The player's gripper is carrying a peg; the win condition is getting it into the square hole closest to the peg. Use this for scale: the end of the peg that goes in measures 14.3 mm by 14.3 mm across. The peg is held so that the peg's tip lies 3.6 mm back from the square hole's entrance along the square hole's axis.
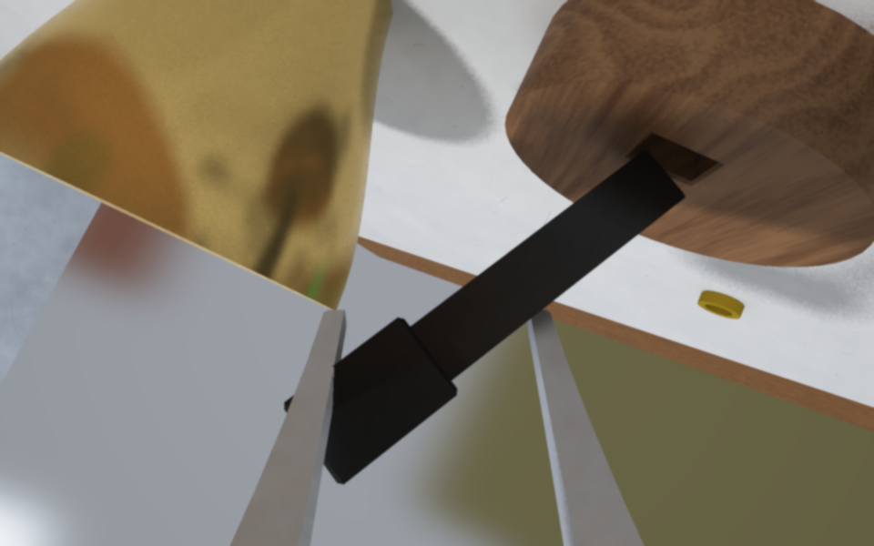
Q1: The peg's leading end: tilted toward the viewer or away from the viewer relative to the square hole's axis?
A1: Away

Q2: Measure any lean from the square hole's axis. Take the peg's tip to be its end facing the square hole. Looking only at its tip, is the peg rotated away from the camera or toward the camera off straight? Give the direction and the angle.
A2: Away from the camera, 11°

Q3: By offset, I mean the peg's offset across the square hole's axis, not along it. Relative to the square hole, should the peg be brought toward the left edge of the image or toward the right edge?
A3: It should be brought toward the right edge.

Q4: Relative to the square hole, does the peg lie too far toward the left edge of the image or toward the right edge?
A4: It lies too far toward the left edge.

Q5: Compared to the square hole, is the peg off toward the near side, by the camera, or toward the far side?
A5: Toward the far side, 6.3 mm.

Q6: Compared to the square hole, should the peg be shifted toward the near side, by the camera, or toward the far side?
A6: Toward the near side, 6.3 mm.

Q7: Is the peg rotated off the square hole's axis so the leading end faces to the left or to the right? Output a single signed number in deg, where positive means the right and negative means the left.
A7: 26

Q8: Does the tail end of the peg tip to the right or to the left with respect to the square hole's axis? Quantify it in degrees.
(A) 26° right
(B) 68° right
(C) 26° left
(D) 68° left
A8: C

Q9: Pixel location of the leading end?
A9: (655, 181)

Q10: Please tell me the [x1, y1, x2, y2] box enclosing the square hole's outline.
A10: [629, 134, 719, 184]

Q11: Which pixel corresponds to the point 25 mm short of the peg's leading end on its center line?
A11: (576, 242)

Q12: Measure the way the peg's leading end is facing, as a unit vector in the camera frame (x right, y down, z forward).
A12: [0.79, -0.59, 0.17]

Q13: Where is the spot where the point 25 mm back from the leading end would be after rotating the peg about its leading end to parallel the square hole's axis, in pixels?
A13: (614, 275)

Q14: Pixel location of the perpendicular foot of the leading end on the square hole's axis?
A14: (666, 174)

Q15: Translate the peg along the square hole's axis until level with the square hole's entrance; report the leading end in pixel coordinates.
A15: (660, 168)
